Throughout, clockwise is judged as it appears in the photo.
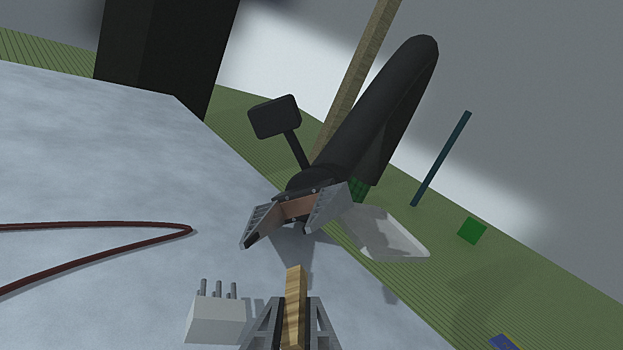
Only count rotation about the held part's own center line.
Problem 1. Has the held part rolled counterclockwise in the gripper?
Yes
